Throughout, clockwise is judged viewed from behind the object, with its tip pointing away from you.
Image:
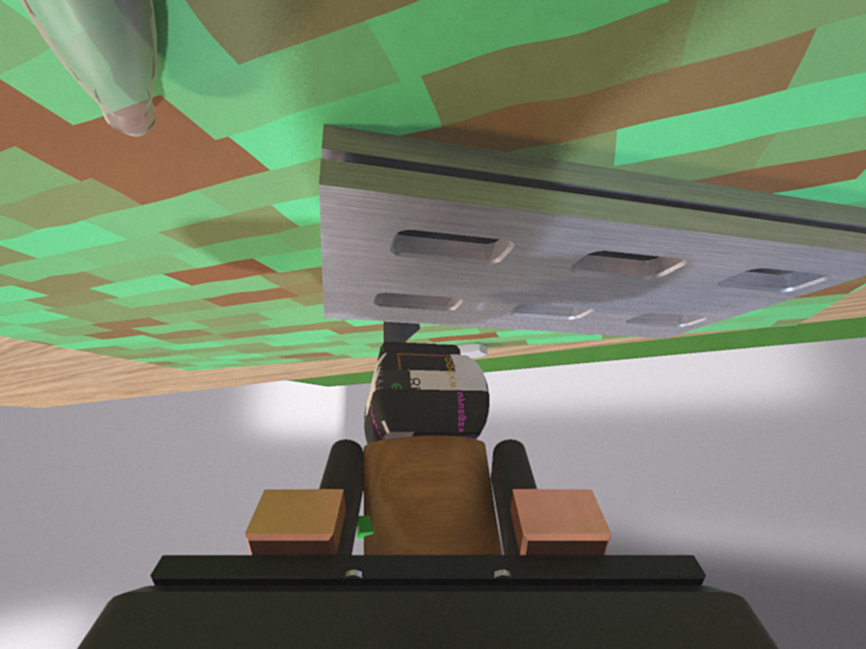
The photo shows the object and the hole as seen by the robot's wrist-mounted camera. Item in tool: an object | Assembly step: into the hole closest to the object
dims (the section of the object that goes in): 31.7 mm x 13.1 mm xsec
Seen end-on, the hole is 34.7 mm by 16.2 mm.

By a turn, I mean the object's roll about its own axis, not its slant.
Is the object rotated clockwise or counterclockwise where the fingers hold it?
Clockwise
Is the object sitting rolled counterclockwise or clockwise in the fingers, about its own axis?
Clockwise
